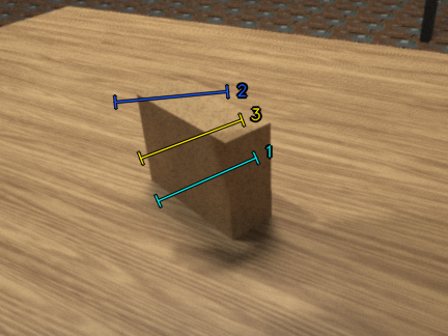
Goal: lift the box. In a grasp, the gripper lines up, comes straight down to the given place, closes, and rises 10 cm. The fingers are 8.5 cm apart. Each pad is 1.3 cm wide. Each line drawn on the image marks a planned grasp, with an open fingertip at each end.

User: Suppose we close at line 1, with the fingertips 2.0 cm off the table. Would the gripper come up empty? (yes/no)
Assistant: no
